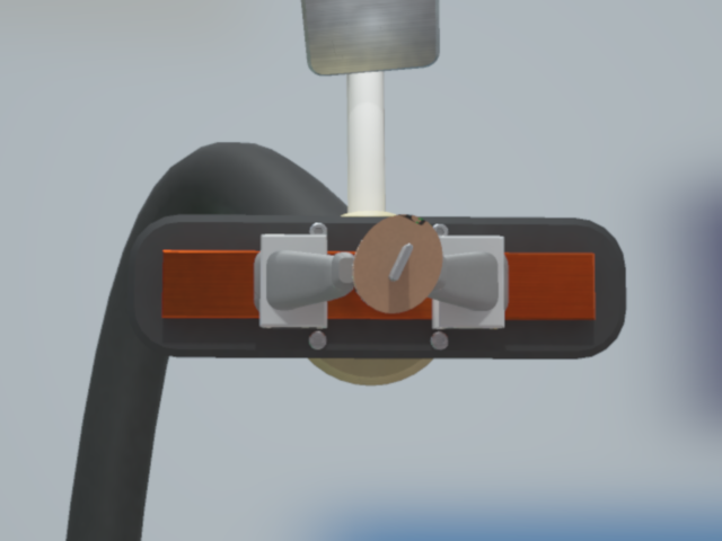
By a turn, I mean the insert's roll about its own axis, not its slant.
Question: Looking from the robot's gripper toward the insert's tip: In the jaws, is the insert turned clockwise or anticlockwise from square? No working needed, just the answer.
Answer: anticlockwise
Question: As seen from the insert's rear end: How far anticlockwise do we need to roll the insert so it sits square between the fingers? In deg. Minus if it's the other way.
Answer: -25
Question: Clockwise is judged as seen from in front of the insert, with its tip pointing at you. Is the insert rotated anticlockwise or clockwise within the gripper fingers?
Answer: clockwise
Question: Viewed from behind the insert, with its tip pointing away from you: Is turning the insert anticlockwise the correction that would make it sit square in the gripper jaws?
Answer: no
